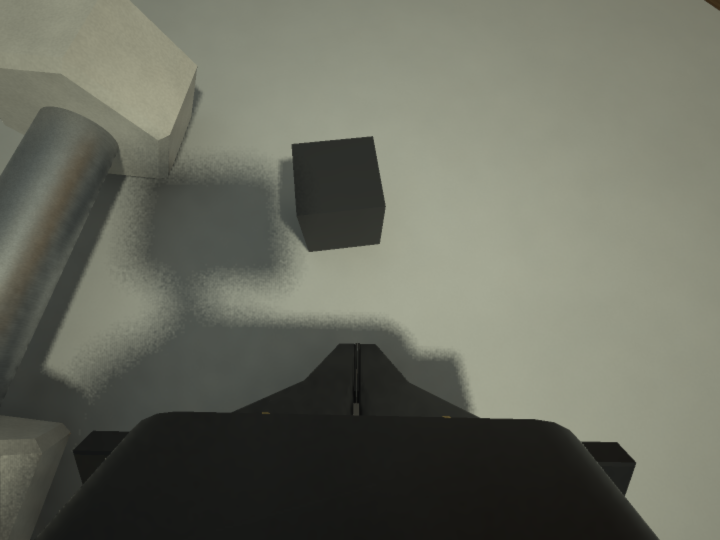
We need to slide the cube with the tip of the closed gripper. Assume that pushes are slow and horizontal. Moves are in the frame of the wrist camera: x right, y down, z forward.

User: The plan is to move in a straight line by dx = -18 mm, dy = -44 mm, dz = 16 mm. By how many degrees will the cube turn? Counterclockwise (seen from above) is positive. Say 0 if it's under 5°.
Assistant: -17
